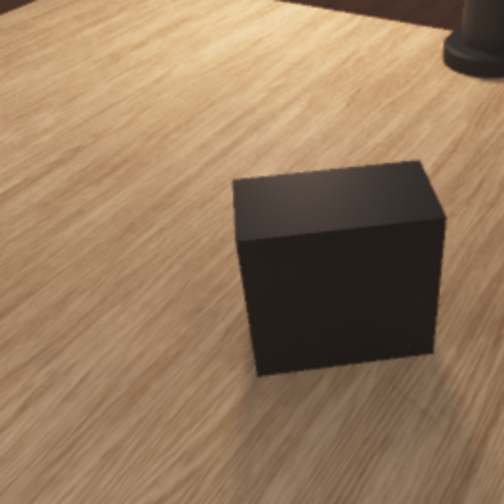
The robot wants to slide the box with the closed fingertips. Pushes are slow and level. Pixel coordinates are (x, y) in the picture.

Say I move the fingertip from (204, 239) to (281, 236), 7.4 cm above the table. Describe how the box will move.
It slides along with almost no turn.
